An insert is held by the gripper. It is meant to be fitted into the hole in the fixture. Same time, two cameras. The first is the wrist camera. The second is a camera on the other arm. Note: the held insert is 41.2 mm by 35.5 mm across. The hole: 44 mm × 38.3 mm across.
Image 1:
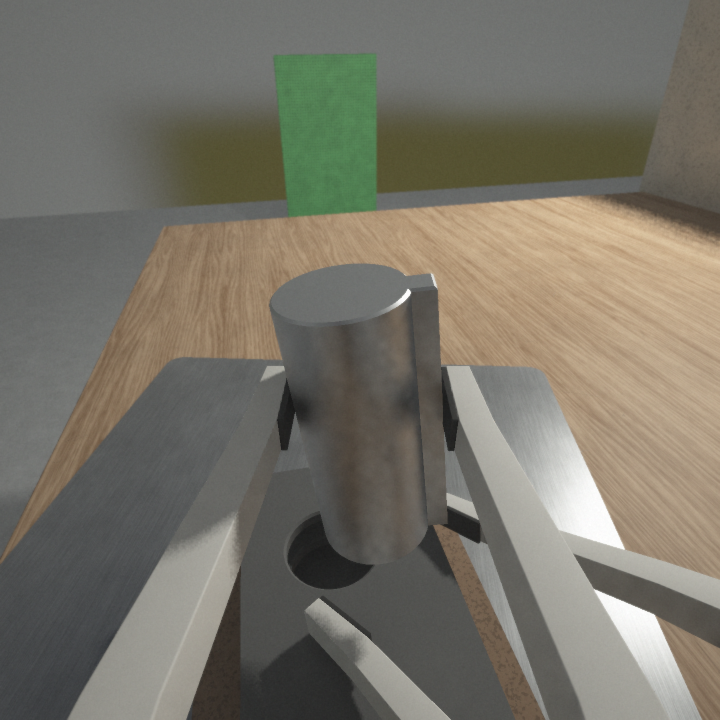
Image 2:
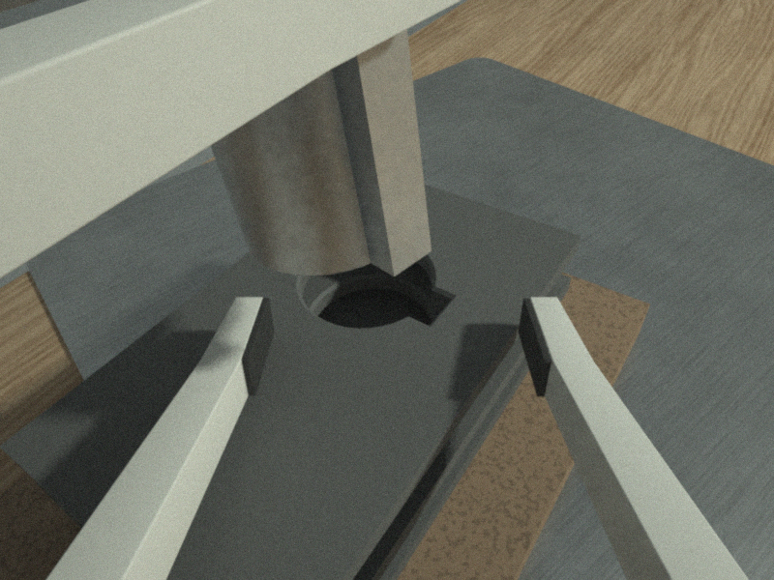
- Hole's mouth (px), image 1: (331, 546)
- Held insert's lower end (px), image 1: (376, 519)
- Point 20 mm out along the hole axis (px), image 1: (329, 512)
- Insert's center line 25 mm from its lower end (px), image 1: (367, 465)
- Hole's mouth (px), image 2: (366, 276)
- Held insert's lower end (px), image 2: (333, 222)
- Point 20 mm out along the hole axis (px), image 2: (360, 220)
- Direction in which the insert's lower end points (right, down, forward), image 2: [0.14, 0.76, 0.64]
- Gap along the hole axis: 40.2 mm
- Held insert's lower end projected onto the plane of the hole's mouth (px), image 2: (352, 350)
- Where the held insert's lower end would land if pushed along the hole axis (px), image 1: (376, 591)
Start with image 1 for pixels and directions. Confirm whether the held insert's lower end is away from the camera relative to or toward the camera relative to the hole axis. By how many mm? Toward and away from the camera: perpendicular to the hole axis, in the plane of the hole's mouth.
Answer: 21.8 mm toward
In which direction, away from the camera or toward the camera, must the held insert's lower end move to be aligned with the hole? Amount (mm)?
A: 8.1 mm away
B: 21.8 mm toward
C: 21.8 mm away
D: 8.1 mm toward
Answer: C
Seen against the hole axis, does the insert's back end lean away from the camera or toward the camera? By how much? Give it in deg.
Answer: 1° toward
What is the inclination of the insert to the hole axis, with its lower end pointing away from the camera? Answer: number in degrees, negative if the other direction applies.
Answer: 1
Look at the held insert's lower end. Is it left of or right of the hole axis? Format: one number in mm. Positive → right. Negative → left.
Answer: 17.0
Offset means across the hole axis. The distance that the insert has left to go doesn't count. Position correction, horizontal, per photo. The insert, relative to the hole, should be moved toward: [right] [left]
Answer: Left
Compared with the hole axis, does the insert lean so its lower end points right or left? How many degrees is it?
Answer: 6° right
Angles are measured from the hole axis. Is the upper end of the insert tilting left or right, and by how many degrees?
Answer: Left, 6 degrees
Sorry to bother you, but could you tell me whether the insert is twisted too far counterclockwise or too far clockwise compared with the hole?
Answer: Clockwise
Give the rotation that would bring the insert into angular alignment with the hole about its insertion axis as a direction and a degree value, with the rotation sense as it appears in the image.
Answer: anticlockwise 13 deg
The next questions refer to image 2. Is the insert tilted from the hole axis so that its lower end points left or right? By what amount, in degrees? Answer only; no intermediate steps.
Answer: 5° right
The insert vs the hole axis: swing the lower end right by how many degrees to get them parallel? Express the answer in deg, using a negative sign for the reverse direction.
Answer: -5
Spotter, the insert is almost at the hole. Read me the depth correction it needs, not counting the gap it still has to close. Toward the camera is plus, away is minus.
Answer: -26.9 mm
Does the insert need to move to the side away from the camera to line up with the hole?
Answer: Yes
